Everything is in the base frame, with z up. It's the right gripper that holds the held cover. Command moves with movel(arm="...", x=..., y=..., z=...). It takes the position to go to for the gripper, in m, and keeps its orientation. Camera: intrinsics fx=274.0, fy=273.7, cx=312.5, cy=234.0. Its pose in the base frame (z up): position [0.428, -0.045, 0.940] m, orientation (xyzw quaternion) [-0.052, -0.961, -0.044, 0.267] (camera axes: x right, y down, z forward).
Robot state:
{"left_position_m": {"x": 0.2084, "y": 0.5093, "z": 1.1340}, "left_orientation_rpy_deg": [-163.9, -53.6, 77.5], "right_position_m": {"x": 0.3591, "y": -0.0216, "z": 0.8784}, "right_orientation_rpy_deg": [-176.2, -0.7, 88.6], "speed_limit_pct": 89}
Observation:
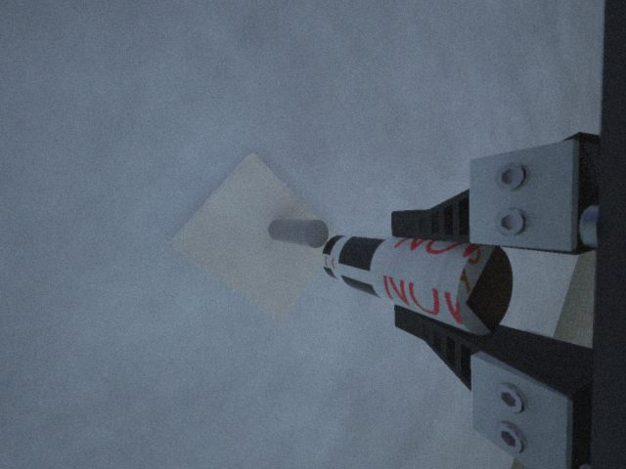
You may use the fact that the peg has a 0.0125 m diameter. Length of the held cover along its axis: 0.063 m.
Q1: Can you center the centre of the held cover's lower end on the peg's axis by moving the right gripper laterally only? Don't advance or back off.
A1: movel(arm="right", x=0.3669, y=-0.0323, z=0.8784)
